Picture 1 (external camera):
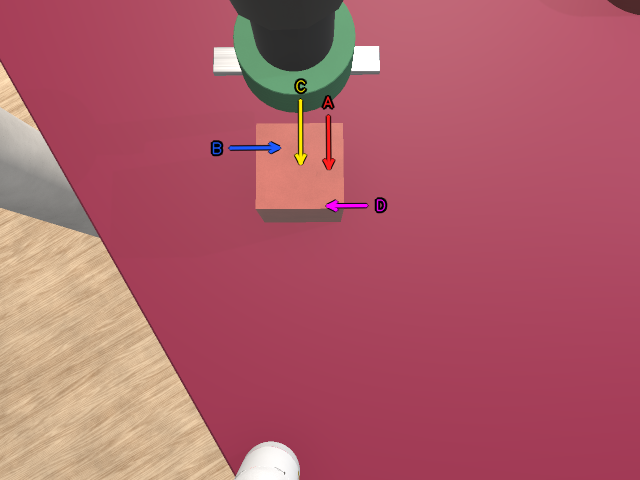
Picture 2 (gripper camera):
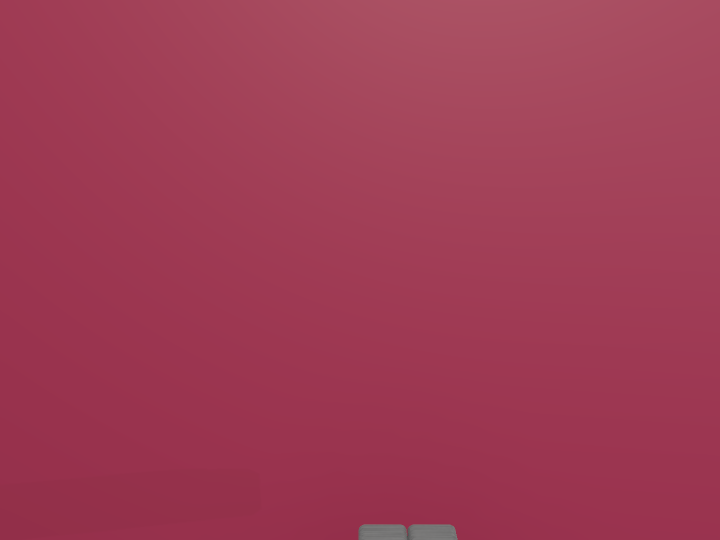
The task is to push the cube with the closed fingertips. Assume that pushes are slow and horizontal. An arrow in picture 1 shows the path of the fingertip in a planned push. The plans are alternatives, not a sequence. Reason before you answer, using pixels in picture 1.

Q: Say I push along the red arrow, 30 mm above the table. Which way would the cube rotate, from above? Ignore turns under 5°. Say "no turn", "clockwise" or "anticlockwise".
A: Center of mass: [301, 176]
Path: [328, 116] to [328, 168]
Looking along the push, its line passes 21 mm left of the center of mass.
Pushing on the left turns it clockwise.
Answer: clockwise

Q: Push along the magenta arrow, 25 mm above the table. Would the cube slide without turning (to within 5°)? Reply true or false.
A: Center of mass: [301, 176]
Path: [366, 205] to [328, 205]
Looking along the push, its line passes 22 mm left of the center of mass.
Pushing on the left turns it clockwise.
Answer: false

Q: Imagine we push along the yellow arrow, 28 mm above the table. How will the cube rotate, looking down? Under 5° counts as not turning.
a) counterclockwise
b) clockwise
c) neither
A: Center of mass: [301, 176]
Path: [300, 100] to [300, 163]
Looking along the push, its line passes 1 mm right of the center of mass.
That leaves almost no lever to turn it.
Answer: c
